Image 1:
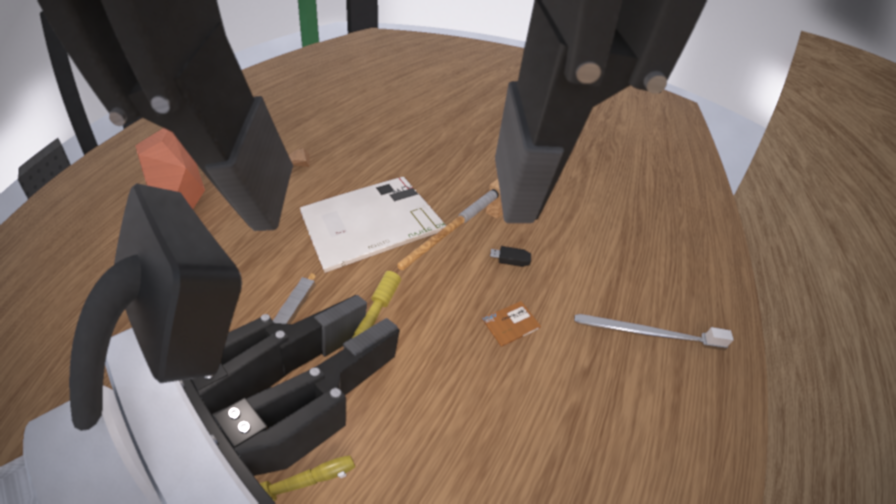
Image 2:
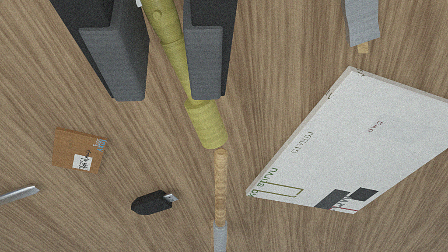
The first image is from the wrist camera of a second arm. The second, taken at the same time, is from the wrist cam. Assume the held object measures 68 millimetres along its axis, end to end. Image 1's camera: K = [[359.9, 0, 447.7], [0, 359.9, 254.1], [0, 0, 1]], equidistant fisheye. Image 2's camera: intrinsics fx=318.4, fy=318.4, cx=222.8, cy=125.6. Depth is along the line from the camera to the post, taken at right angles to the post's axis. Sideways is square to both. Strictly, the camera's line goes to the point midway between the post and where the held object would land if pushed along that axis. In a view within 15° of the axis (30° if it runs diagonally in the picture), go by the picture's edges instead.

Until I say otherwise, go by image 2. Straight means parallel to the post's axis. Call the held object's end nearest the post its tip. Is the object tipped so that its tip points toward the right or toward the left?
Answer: Its tip points toward the right.

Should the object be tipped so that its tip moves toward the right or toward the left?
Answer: Its tip should move toward the left.

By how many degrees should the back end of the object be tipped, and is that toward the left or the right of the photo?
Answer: 18°, toward the right.

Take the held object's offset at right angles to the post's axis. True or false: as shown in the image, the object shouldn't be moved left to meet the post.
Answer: True

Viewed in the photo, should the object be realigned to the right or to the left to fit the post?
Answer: Right

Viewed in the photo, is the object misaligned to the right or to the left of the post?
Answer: Left

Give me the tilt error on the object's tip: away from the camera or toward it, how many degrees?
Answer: Toward the camera, 11°

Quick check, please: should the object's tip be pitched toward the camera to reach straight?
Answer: No
